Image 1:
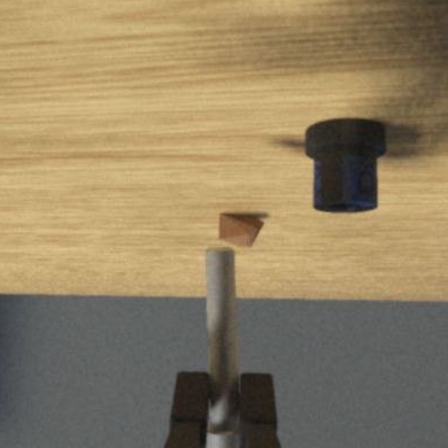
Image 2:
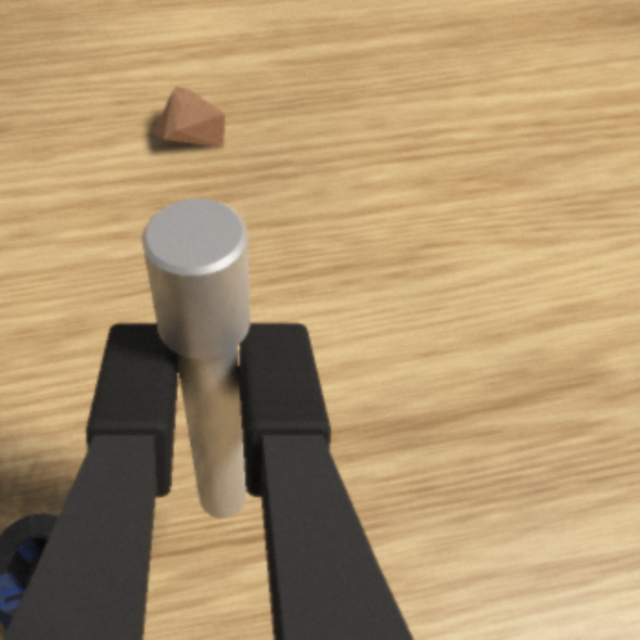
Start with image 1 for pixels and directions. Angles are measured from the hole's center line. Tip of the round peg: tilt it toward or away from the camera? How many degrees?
Away, 8°
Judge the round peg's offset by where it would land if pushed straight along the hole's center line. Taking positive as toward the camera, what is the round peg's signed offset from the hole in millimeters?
-4.6 mm
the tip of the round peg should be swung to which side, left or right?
right
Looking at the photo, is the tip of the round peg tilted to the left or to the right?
To the left.
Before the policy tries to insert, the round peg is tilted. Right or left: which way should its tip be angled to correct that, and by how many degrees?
Right, 3 degrees
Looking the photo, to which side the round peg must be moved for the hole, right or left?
Right
